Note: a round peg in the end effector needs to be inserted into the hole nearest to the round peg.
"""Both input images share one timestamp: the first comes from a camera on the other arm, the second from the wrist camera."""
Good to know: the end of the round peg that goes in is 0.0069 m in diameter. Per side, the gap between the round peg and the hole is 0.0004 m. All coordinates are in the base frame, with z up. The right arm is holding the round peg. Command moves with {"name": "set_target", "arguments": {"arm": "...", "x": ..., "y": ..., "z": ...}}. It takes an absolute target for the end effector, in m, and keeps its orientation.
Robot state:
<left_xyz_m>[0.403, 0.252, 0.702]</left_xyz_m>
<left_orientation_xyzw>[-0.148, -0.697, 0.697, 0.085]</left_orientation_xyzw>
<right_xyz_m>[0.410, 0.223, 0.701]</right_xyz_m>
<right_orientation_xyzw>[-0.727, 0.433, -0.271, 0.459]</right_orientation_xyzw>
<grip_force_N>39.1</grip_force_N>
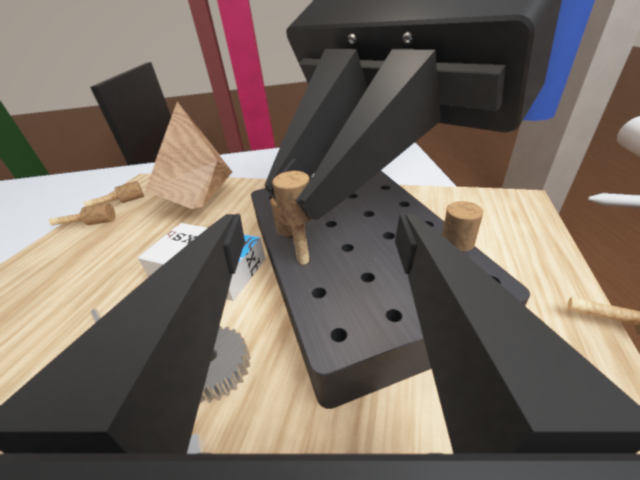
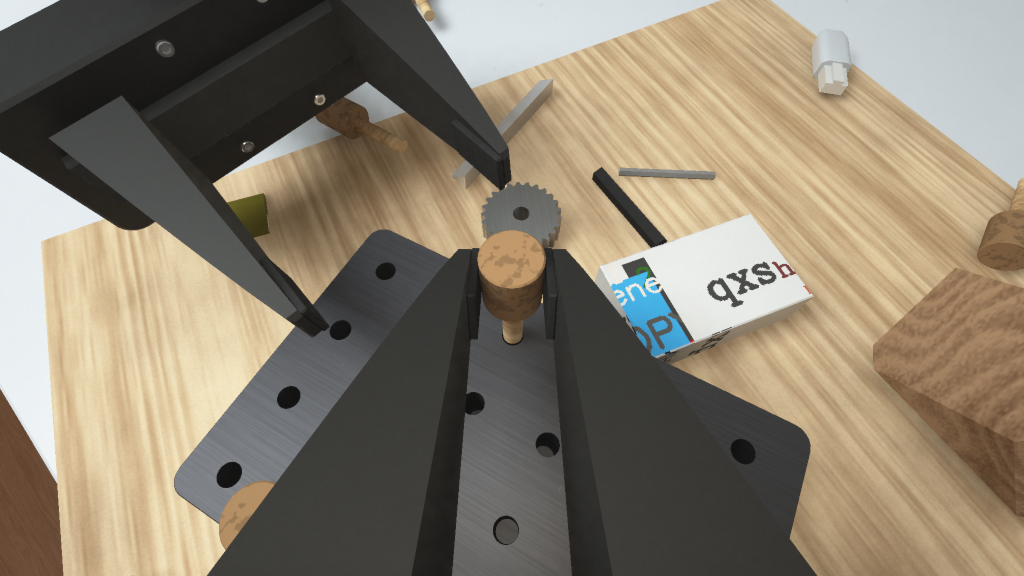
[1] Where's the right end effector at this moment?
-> [0.410, 0.223, 0.701]
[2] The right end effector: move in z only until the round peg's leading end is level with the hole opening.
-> {"name": "set_target", "arguments": {"arm": "right", "x": 0.410, "y": 0.223, "z": 0.701}}
